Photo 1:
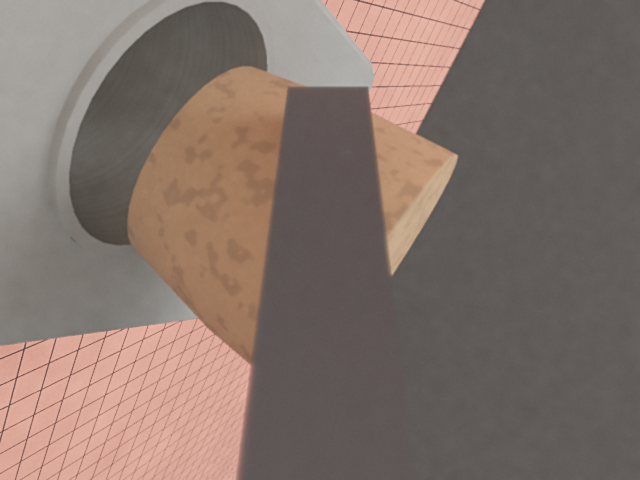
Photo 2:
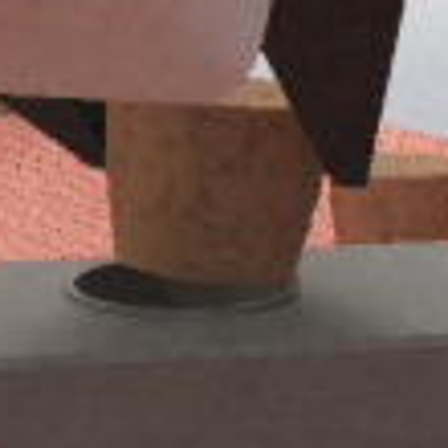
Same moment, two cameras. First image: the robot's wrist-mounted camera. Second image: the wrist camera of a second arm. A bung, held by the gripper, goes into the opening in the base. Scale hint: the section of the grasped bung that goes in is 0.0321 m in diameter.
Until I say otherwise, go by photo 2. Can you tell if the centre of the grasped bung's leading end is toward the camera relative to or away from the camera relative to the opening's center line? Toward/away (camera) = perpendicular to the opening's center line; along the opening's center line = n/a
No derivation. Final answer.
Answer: Toward

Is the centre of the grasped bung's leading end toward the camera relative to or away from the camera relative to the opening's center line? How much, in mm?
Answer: Toward, 1.5 mm

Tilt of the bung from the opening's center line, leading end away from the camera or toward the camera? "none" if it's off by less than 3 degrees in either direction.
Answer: none

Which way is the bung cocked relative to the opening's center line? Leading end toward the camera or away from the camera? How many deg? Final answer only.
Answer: Toward, 0.8 degrees

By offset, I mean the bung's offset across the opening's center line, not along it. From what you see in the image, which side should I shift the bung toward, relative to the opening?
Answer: The left

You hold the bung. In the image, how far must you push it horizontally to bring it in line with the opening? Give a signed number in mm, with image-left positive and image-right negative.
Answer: +3.3 mm

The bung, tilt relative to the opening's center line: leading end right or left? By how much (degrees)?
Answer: Left, 6.2 degrees

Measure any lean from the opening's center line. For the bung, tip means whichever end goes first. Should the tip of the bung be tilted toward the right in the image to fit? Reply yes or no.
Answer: yes
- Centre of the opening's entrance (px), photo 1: (180, 132)
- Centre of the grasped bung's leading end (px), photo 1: (204, 165)
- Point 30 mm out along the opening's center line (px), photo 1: (381, 267)
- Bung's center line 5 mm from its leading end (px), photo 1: (235, 185)
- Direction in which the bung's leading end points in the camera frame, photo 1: [-0.82, -0.54, 0.19]
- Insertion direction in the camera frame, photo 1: [-0.79, -0.54, 0.30]
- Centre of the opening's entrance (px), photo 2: (182, 281)
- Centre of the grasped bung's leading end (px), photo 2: (204, 262)
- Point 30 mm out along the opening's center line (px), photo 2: (181, 81)
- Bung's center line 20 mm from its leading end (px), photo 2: (219, 129)
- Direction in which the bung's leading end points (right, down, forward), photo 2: [-0.10, 0.95, 0.29]
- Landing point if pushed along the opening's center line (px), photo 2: (204, 283)
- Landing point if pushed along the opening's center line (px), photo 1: (185, 152)
